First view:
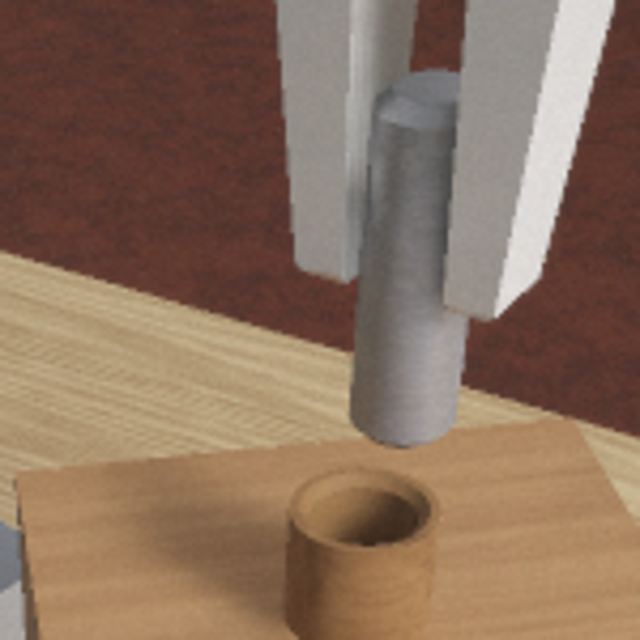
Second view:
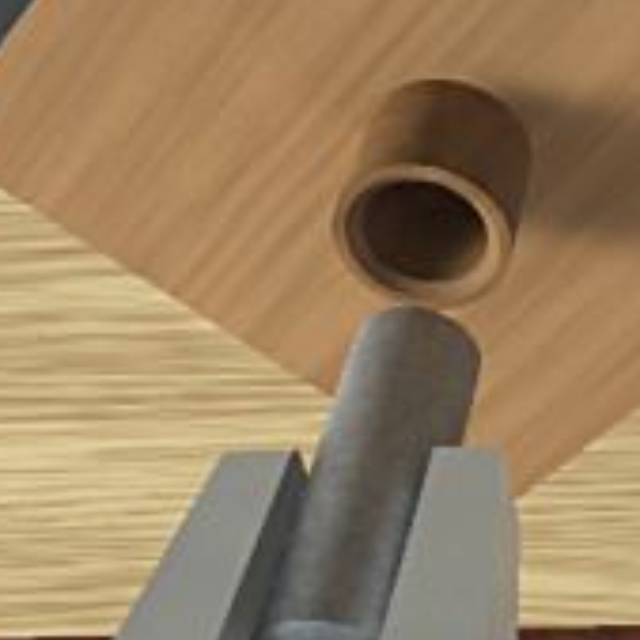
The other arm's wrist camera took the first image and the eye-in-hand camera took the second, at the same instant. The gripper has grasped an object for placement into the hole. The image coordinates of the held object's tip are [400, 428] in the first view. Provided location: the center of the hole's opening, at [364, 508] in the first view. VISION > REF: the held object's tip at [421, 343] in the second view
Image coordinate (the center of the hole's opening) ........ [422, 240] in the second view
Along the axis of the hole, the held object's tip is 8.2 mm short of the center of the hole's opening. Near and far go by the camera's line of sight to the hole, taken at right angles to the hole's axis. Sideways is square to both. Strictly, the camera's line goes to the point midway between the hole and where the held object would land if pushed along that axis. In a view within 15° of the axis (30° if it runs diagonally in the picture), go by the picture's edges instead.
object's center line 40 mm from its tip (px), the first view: [429, 138]
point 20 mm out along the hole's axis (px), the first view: [376, 376]
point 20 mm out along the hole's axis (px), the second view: [386, 359]
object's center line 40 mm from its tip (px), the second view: [338, 632]
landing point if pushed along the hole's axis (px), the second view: [434, 297]
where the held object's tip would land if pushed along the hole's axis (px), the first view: [395, 480]
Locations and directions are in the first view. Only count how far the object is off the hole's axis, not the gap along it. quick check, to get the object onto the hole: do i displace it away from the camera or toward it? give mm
toward the camera, 7.0 mm
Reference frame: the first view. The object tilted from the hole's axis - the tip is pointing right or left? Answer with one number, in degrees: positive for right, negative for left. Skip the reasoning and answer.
0
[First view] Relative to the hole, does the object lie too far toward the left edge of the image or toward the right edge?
It lies too far toward the right edge.
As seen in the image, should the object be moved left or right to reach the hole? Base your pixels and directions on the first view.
Left
